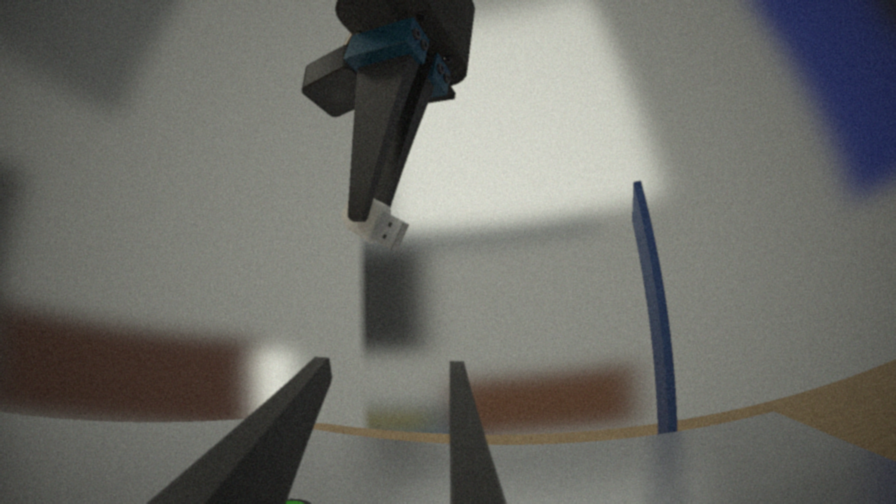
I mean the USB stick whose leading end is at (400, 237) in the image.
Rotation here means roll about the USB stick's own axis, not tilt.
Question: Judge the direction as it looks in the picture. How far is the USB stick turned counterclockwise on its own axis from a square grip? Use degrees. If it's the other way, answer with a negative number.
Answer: 8.7
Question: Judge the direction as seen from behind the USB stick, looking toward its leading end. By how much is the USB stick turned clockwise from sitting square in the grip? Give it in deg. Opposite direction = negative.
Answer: 8.7
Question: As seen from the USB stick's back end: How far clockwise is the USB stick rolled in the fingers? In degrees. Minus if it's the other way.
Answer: 8.7
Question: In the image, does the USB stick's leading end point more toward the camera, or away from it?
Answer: toward
